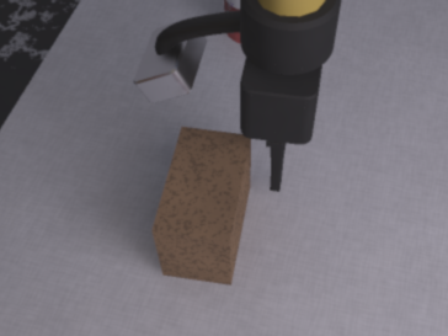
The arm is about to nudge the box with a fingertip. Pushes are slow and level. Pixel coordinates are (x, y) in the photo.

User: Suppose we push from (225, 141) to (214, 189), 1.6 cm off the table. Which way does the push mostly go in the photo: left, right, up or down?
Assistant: down

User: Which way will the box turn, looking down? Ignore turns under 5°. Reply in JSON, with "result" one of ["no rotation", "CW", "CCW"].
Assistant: {"result": "no rotation"}
